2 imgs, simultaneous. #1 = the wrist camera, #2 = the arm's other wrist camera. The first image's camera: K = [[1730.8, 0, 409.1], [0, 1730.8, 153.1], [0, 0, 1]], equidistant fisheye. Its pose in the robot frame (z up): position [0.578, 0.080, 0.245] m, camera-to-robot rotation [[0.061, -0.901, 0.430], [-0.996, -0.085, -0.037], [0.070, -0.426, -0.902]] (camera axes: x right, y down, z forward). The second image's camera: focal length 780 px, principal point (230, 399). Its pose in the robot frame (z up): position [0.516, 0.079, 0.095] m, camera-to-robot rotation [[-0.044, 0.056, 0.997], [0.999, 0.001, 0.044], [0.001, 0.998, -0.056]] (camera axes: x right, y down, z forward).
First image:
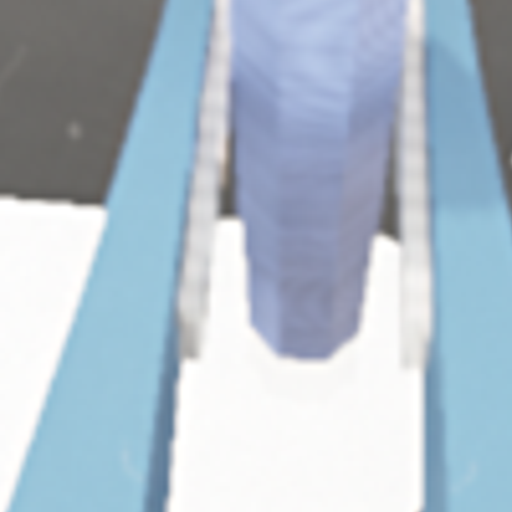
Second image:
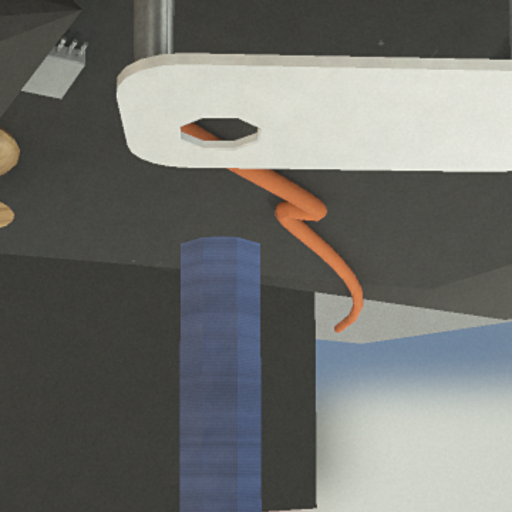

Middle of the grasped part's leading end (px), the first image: (305, 306)
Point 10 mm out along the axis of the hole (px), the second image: (219, 192)
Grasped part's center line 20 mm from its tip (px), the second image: (220, 366)
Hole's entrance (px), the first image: (305, 348)
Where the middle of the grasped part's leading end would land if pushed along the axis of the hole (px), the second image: (220, 130)
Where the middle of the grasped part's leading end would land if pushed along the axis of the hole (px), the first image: (303, 363)
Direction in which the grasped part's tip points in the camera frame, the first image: [-0.07, 0.41, 0.91]

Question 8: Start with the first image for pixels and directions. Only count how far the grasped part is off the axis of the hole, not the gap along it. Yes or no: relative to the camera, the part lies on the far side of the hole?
No

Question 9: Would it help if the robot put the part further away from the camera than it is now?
Yes
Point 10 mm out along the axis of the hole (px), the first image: (306, 321)
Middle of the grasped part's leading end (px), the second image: (220, 248)

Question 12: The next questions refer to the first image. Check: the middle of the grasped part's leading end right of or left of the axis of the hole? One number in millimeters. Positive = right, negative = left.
0
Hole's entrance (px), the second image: (219, 135)
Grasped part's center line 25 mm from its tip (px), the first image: (308, 224)
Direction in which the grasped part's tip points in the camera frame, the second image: [0.00, -1.00, 0.08]

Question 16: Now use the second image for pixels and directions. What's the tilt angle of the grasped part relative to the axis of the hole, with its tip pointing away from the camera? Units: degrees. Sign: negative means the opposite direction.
1.3
